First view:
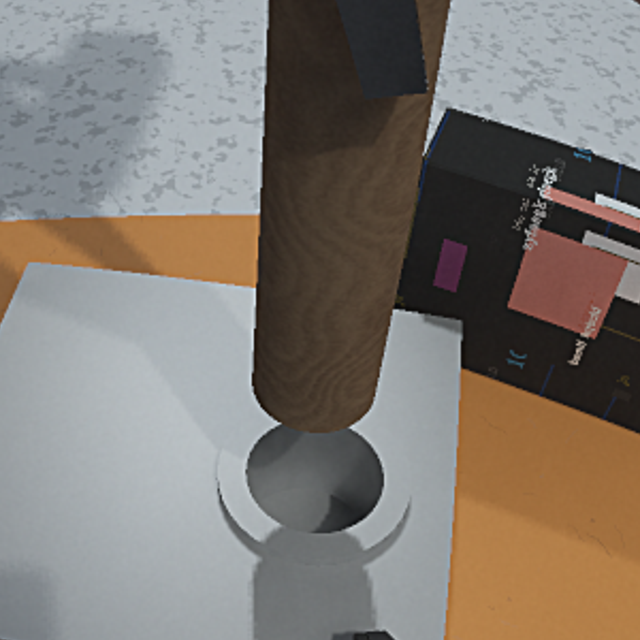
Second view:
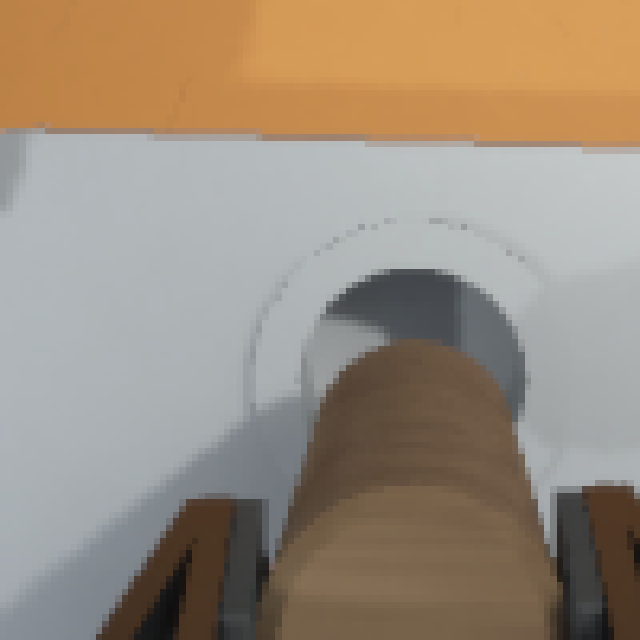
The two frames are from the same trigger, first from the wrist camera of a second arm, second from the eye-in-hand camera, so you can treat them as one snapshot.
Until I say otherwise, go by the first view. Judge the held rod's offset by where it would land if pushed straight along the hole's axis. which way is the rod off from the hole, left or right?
left
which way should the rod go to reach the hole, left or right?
right
